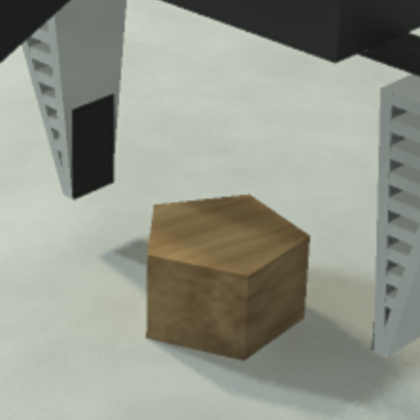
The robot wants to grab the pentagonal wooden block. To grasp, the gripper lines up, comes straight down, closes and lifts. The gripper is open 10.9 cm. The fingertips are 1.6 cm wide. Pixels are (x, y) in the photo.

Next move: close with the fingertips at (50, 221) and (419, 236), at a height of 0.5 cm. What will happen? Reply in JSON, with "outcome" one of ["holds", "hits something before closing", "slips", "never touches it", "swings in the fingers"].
{"outcome": "never touches it"}
